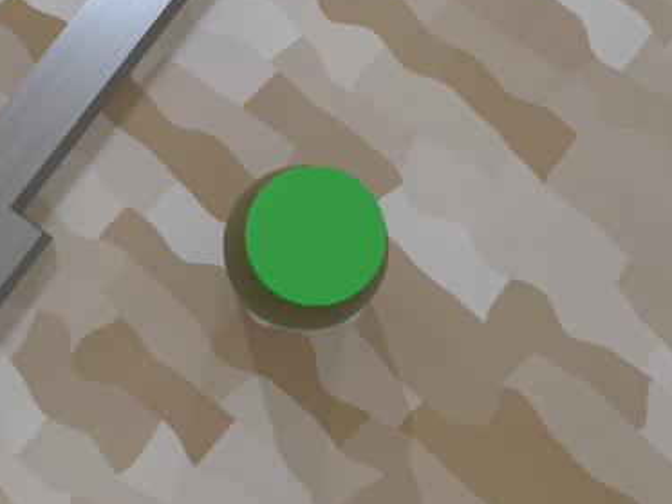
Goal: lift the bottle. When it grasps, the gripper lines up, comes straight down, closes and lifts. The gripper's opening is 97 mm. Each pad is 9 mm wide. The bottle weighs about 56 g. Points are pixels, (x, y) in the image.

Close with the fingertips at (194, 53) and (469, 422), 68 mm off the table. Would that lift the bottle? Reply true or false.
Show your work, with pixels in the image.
Way in: clear.
The fingers overlap it by 10 mm from their tips.
Width at the pads: 27 mm
Once gripped, the pads press on it head-on.
Weight: about 56 g
Center of mass: (299, 253), 4 mm horizontally from the middle of where it's gripped
The pads can hold that.
Answer: true
